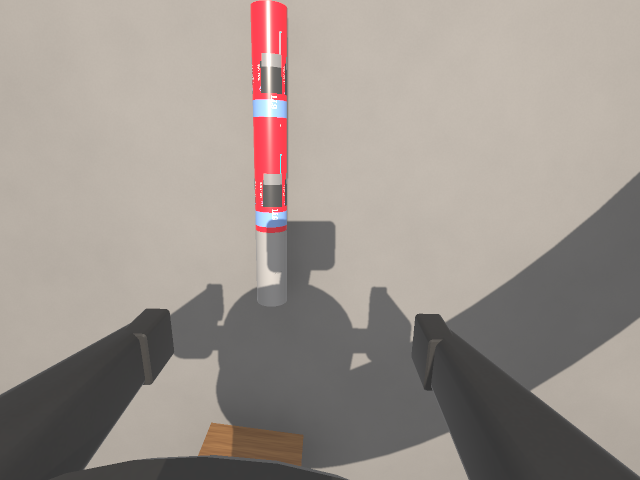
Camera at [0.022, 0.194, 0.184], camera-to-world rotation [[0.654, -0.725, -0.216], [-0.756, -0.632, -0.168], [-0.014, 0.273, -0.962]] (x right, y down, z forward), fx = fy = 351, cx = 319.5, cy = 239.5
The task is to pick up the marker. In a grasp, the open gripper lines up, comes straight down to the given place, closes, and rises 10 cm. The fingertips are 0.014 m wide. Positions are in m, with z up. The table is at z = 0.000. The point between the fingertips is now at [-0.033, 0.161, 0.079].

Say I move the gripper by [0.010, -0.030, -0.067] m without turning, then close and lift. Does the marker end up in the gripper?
No

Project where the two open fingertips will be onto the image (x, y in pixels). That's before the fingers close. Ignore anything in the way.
[284, 285] and [437, 288]

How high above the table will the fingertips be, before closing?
0.011 m

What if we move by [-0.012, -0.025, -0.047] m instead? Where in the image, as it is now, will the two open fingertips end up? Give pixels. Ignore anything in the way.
[240, 327] and [407, 331]

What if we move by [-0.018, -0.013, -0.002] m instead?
[177, 384] and [401, 389]
